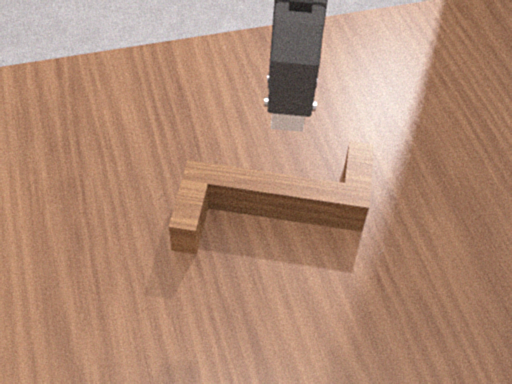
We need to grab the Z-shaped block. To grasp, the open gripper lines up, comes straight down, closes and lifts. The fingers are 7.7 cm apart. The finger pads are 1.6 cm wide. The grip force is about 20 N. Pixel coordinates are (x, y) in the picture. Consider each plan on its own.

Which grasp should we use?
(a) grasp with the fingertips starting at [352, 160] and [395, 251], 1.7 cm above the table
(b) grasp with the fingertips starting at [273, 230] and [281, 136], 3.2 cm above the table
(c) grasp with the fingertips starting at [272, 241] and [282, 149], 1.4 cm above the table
(c)
